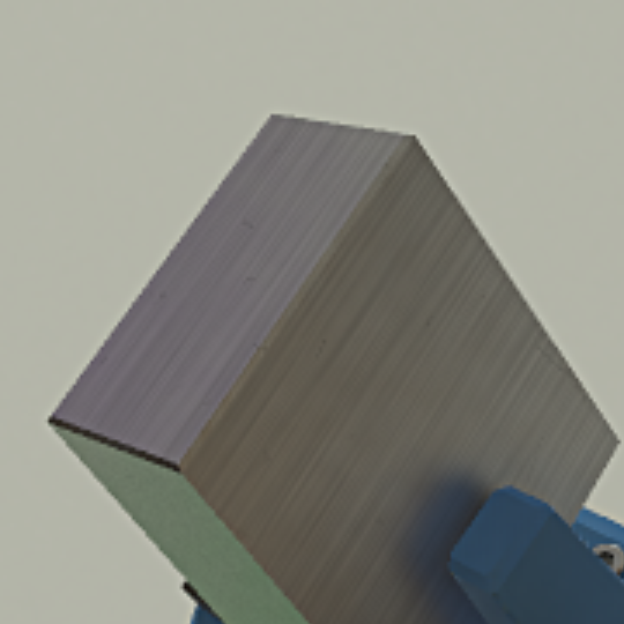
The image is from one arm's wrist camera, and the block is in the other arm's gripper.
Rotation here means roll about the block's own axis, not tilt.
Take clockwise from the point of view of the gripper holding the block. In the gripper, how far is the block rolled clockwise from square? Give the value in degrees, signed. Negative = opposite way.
6
